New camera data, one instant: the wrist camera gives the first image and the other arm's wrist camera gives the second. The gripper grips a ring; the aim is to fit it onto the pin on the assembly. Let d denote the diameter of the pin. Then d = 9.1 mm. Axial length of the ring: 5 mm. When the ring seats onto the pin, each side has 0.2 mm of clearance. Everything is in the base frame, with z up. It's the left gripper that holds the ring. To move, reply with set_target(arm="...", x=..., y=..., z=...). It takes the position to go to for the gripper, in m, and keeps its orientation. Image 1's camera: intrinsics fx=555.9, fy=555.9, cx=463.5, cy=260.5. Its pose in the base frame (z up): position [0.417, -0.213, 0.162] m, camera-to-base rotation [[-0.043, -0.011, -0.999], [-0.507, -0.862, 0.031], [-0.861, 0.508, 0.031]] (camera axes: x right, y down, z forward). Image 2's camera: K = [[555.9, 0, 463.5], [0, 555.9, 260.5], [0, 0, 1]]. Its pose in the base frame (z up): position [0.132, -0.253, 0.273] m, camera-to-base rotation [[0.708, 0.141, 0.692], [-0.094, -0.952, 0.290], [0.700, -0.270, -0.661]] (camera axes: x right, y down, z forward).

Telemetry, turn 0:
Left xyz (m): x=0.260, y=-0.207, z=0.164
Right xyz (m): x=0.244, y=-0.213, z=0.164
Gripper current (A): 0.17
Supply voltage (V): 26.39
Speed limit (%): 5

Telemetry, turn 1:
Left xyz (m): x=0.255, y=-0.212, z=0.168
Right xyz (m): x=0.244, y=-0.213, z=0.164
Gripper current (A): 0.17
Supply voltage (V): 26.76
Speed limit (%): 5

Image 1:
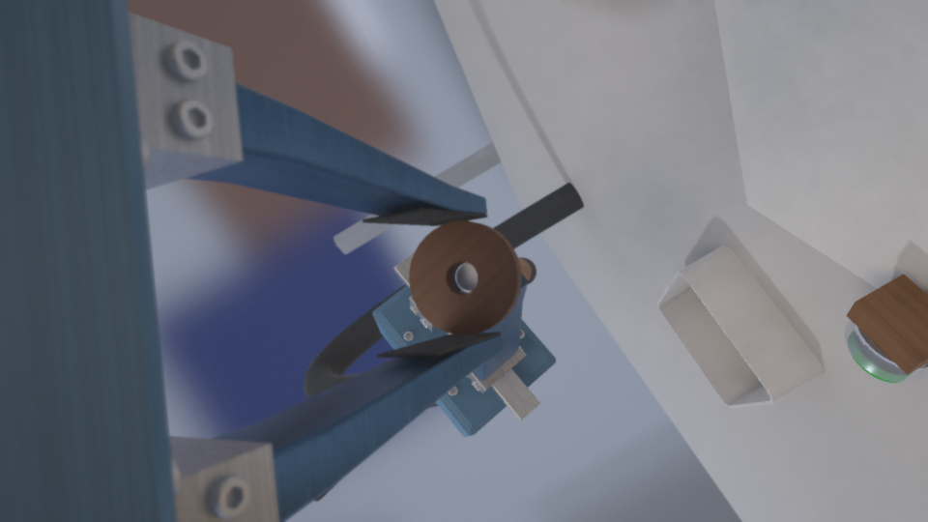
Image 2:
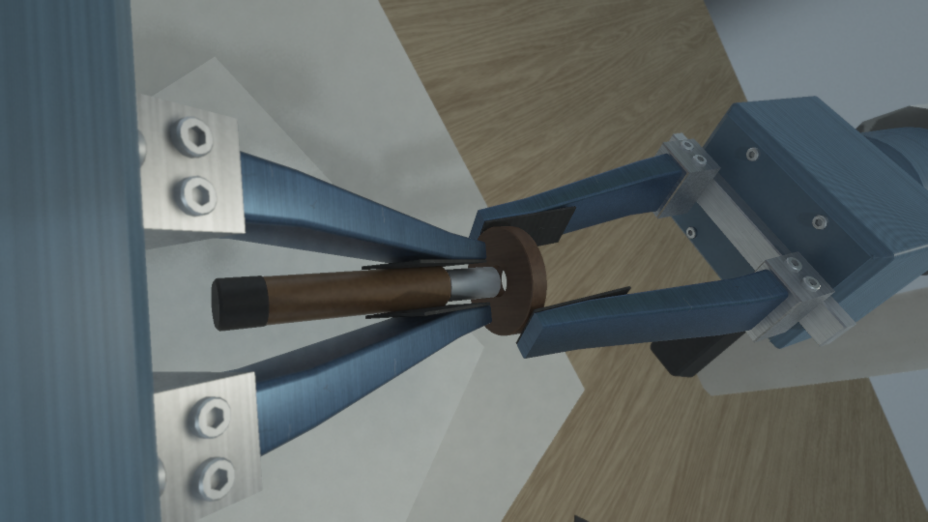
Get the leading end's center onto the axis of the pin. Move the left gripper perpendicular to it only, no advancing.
set_target(arm="left", x=0.255, y=-0.212, z=0.168)
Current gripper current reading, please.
0.17 A
